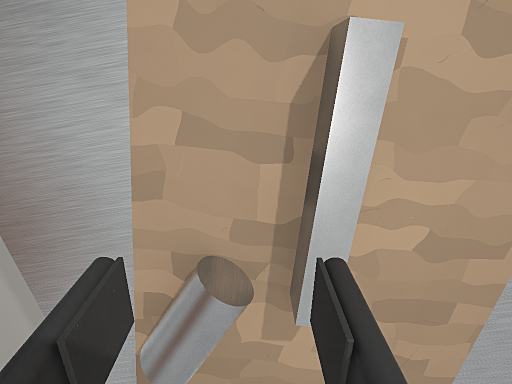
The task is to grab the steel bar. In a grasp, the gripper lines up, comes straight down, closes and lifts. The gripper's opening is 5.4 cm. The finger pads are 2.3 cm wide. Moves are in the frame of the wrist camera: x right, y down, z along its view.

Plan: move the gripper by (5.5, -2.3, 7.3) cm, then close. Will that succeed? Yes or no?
Yes
